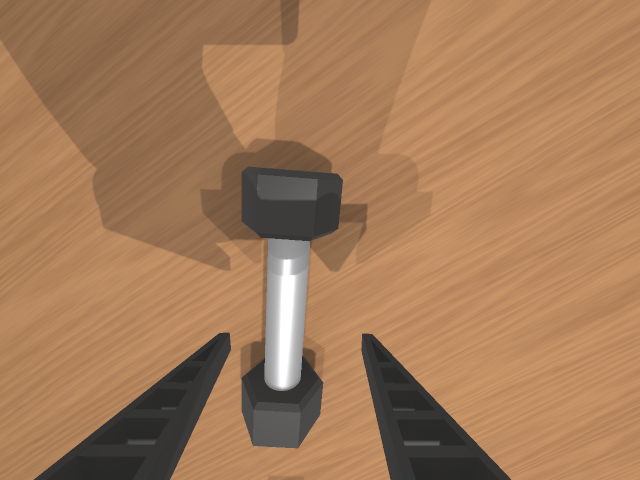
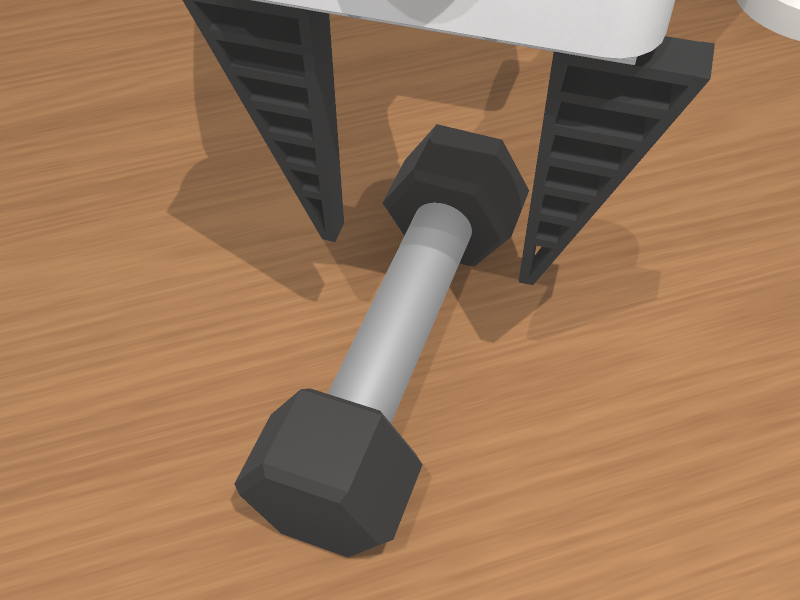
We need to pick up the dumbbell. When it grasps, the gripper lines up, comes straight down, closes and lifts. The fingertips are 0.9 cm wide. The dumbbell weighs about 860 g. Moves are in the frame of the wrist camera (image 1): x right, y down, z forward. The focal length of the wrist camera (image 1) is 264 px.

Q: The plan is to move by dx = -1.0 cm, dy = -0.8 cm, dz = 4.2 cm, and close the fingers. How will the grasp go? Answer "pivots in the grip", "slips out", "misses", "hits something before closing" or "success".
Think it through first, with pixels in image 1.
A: Open fingertips: (237, 303) and (335, 304)
Their height above the table: 1.8 cm
Way in: clear.
The fingers overlap it by 1.8 cm from their tips.
Width at the pads: 2.4 cm
Once gripped, the pads press on it head-on.
Weight: about 860 g
Center of mass: (286, 309), 0.0 cm horizontally from the middle of where it's gripped
The pads can hold that.
Answer: success
